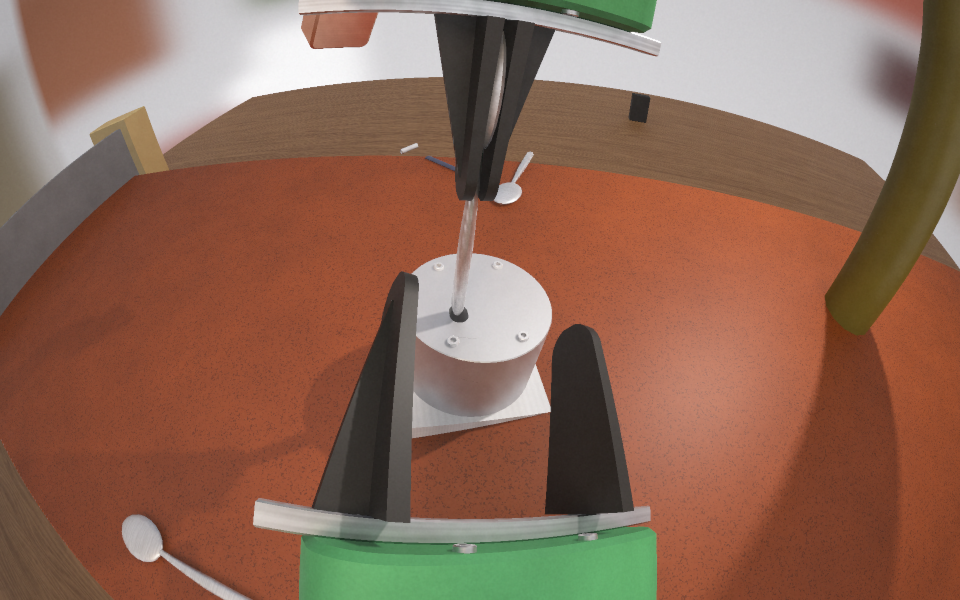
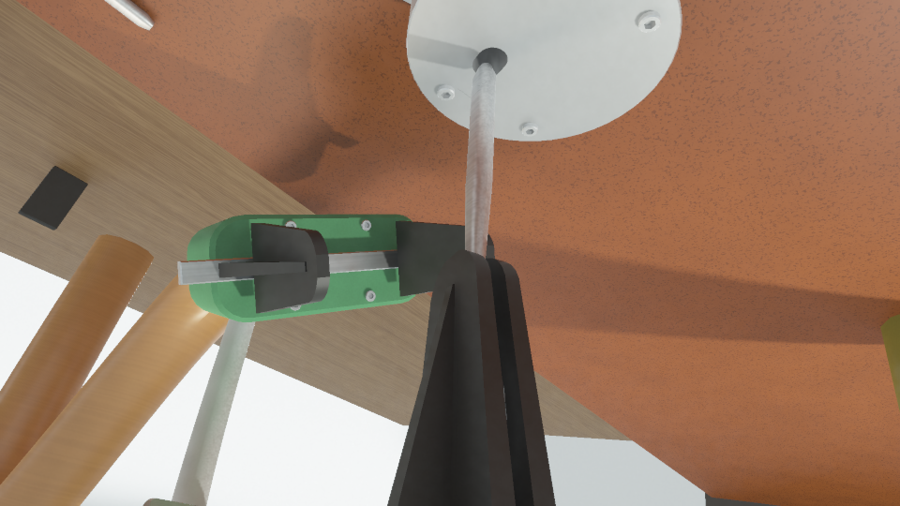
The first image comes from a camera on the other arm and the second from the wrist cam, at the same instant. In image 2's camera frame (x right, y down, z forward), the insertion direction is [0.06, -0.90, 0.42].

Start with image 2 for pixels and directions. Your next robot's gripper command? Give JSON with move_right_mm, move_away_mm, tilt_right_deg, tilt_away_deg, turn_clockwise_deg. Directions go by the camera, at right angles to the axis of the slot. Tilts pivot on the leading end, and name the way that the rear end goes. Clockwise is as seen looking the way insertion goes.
{"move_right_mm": 1.5, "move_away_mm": -0.1, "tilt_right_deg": 0, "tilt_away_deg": 0, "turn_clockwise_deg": 0}

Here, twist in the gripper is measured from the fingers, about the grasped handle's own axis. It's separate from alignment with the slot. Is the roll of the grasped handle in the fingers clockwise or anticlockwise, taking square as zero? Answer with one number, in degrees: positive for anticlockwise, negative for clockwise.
0.0
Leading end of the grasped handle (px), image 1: (456,311)
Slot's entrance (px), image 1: (458,313)
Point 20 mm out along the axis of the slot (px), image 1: (463,281)
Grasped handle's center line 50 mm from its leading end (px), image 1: (469,220)
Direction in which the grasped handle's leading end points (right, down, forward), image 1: [-0.13, 0.71, 0.69]
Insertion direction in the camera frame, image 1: [-0.13, 0.71, 0.69]
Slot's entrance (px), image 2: (489,62)
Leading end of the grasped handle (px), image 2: (484,68)
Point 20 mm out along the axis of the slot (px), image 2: (487,116)
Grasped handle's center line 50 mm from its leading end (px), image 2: (477,220)
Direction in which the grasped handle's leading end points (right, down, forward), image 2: [0.07, -0.90, 0.42]
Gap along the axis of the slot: 2.3 mm
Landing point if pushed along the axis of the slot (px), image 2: (484,62)
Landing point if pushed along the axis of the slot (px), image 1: (456,314)
